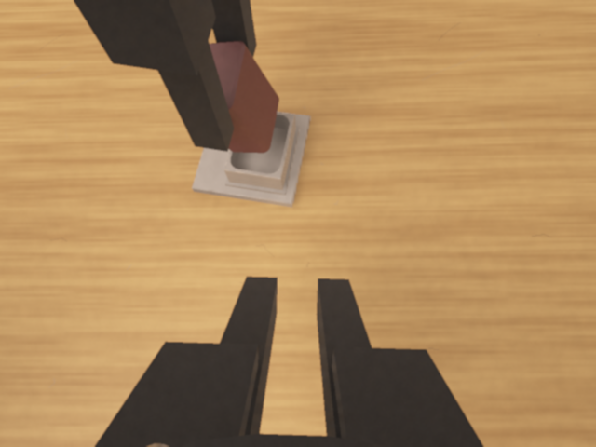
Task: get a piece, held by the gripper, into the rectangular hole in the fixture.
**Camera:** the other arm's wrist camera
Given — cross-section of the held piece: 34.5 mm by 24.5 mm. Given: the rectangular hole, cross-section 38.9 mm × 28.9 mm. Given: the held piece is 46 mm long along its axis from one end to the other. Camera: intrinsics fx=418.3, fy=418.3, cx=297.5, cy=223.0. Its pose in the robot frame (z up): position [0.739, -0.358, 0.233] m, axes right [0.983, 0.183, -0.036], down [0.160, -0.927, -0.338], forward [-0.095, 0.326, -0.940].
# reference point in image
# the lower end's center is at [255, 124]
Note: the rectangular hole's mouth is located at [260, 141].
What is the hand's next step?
Swing the piece's back end 16.1° right, pivoting on its lower end. Shift the piece 2.4 mm to the near side. Then guide it straight in.

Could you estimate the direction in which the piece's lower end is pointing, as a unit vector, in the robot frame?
[0.25, 0.12, -0.96]

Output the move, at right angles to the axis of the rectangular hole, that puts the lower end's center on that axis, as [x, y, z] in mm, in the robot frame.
[1.6, -1.9, 0.0]

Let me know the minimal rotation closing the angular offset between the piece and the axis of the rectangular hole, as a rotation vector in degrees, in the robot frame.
[-7, 14, 0]
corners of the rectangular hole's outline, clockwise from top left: [243, 109], [291, 116], [278, 175], [228, 167]
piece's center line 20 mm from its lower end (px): [239, 105]
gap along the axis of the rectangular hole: 14.5 mm
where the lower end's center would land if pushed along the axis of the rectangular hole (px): [258, 138]
